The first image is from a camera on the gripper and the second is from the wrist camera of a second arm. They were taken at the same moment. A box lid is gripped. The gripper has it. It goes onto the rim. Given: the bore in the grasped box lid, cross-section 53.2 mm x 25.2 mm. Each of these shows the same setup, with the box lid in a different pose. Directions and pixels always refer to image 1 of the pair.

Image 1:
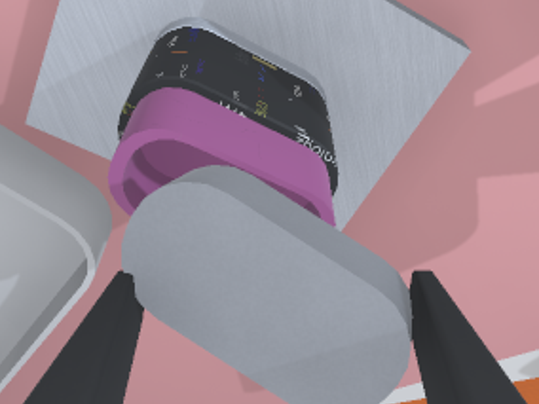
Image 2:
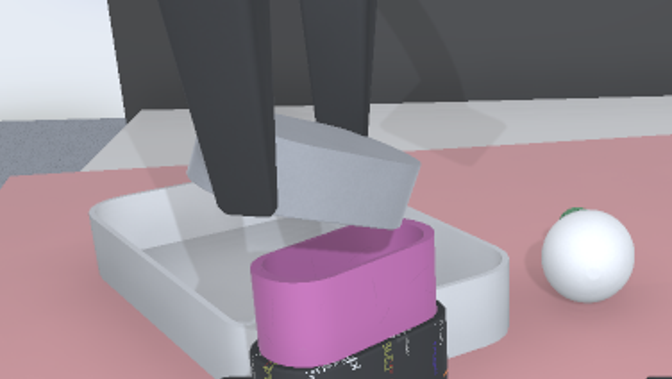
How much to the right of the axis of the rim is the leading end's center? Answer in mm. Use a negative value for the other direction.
12.8
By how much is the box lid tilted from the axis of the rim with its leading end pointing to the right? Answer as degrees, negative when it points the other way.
14
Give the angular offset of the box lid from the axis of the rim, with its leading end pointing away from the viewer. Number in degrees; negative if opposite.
17
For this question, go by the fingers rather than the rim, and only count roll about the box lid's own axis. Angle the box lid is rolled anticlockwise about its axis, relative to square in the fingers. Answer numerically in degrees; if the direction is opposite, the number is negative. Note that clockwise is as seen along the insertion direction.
-30
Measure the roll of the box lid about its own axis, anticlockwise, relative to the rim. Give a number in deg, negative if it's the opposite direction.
0
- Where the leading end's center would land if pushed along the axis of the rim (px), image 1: (280, 230)
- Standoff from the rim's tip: 15.8 mm

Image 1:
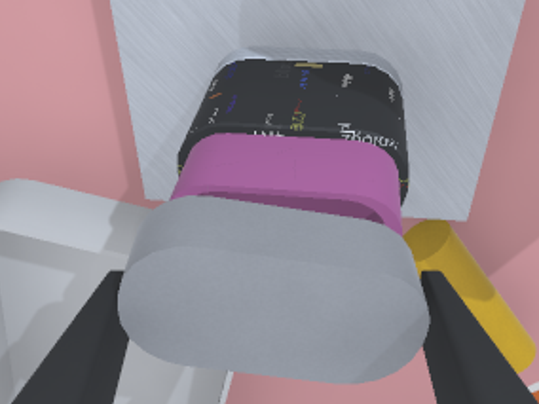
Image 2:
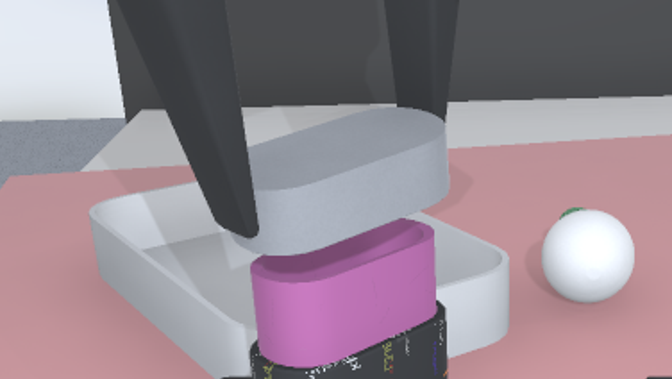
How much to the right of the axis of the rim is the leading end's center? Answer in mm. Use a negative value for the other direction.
0.0
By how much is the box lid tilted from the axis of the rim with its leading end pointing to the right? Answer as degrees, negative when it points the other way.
-6
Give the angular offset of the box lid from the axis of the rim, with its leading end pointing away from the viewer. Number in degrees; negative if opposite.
4
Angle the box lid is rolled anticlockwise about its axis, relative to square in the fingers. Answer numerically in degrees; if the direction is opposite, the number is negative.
-10
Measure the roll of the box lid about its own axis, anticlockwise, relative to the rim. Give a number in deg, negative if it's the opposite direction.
-10
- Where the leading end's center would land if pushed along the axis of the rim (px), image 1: (280, 236)
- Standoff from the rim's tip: 10.3 mm

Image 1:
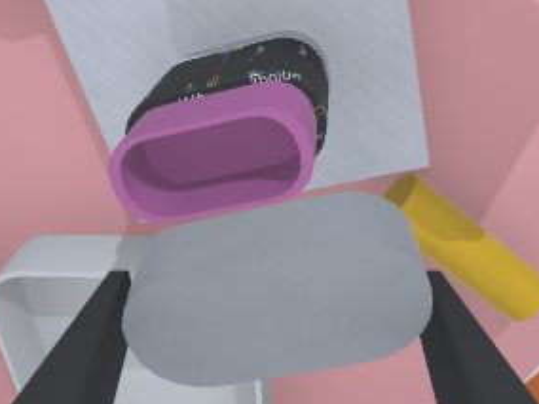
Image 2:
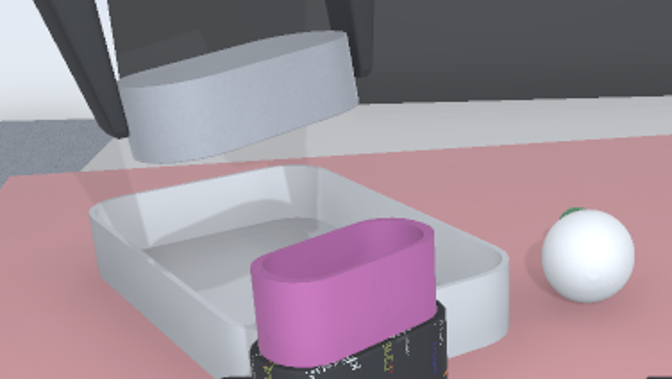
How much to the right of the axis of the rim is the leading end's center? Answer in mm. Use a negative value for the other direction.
20.6
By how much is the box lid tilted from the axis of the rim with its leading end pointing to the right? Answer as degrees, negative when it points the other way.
-6
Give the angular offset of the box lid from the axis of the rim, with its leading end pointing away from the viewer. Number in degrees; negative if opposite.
-3
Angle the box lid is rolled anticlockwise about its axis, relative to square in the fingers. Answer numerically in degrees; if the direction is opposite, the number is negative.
14
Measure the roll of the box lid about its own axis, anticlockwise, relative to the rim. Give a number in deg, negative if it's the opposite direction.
-1
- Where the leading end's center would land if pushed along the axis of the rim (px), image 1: (286, 196)
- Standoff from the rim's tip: 32.0 mm

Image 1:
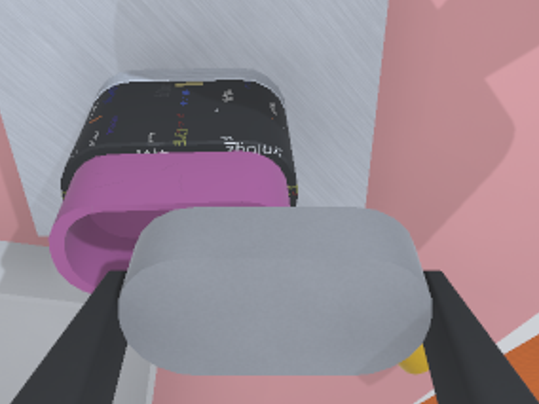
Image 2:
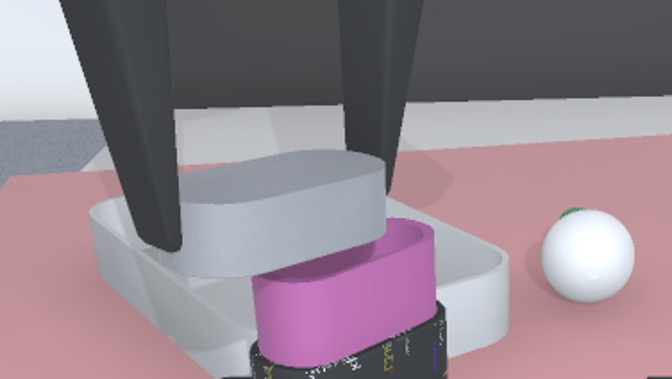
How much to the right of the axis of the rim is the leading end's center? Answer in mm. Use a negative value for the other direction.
21.4
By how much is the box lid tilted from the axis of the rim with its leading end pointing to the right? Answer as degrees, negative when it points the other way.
3
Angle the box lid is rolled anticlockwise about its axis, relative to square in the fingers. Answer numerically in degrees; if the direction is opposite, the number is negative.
0
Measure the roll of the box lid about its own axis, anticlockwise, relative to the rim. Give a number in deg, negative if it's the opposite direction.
0
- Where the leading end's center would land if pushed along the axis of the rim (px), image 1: (273, 245)
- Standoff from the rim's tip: 7.5 mm

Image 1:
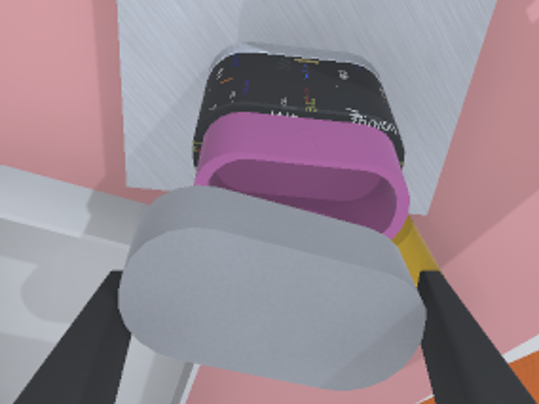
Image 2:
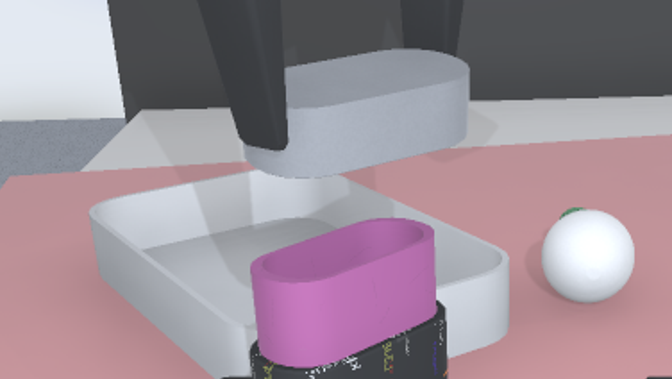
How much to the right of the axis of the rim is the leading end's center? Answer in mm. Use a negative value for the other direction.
-7.0
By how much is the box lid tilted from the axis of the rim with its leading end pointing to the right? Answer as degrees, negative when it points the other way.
-4
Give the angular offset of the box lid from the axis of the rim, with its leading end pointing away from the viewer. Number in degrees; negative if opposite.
5
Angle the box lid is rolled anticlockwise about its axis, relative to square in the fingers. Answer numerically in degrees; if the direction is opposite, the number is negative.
-18
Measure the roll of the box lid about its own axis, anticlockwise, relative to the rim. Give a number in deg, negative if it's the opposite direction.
-12
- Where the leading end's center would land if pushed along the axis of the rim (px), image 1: (272, 202)
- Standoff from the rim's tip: 25.4 mm
